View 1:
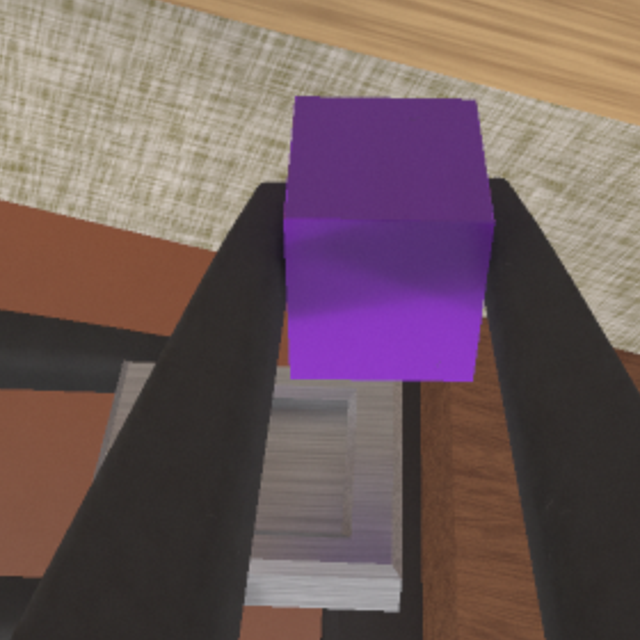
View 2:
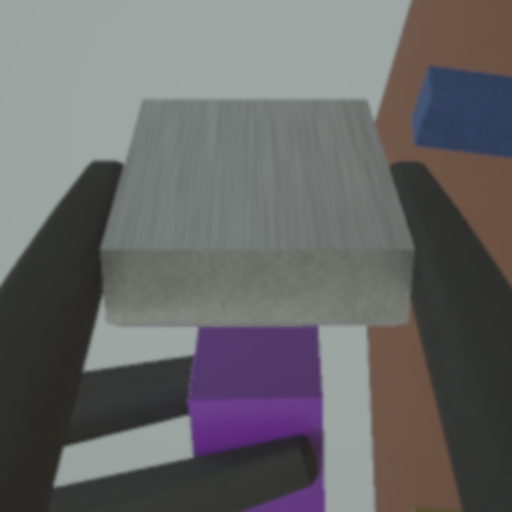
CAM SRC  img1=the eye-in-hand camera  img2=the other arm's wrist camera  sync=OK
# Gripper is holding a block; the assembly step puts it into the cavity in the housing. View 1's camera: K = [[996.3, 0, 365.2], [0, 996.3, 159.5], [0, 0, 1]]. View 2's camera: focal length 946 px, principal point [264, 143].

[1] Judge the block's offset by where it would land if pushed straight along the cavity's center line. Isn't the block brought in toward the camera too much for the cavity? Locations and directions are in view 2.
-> No
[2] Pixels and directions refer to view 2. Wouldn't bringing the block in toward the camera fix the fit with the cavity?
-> Yes
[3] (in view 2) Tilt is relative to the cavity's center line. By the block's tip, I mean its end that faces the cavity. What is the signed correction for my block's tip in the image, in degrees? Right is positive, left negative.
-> 3°
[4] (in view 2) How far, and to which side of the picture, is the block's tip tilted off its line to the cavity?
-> 3° to the left
